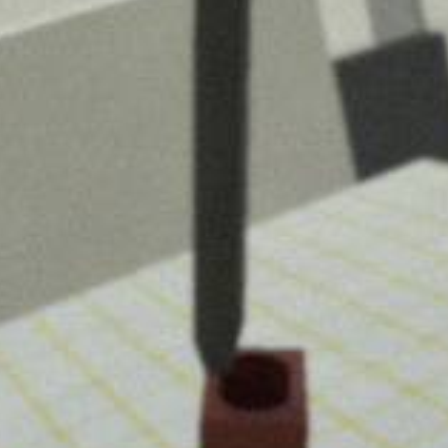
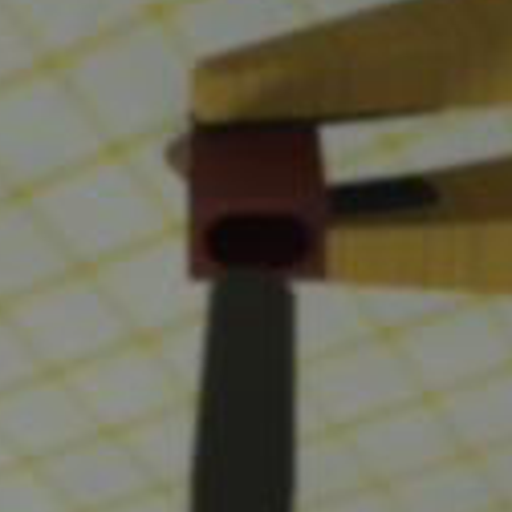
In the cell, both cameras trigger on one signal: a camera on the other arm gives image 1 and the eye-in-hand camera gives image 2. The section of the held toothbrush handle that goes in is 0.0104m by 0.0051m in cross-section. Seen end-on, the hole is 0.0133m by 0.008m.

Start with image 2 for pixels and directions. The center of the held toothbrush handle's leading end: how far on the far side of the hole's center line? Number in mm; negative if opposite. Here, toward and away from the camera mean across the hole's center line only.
4.0

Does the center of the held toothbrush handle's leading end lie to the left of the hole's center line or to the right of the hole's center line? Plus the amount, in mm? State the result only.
left, 0.7 mm

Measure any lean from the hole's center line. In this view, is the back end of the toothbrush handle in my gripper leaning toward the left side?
Yes

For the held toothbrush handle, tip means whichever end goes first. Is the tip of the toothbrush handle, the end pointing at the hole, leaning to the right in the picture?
Yes

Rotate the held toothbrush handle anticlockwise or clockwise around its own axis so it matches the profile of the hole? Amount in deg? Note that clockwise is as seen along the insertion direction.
anticlockwise, 6 deg

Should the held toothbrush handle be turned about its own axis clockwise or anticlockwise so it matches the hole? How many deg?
anticlockwise, 6 deg

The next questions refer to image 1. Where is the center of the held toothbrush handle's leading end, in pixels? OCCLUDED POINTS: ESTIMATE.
(219, 362)

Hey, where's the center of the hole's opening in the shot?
(255, 380)

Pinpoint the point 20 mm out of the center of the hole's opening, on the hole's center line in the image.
(259, 212)

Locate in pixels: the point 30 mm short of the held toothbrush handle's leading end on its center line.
(222, 95)

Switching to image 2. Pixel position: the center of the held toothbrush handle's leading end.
(252, 278)

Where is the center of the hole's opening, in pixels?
(257, 241)

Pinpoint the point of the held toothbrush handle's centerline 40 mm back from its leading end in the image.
(243, 479)

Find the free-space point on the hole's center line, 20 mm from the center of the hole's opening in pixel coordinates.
(261, 327)

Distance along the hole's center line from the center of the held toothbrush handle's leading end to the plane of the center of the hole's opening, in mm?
1.9 mm

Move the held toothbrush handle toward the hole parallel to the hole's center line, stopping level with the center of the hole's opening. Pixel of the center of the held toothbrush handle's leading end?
(252, 271)

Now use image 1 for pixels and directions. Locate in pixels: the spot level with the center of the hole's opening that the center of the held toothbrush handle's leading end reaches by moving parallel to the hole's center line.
(219, 377)
